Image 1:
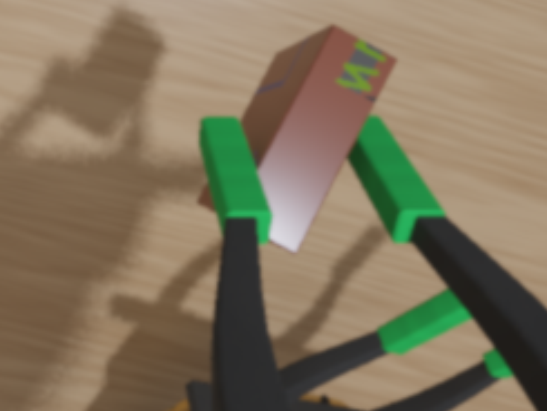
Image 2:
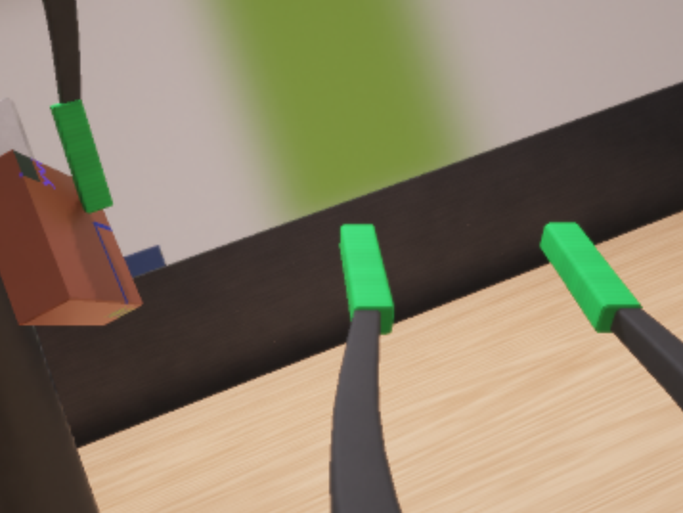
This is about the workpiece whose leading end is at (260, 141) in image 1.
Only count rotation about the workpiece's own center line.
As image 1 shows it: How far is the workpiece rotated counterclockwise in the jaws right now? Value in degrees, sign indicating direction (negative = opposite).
-29

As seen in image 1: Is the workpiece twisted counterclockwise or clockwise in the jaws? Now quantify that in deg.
29° clockwise

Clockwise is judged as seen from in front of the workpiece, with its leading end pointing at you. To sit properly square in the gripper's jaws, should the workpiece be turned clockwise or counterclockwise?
clockwise

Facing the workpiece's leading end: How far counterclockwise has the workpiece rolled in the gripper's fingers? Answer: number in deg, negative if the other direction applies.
29
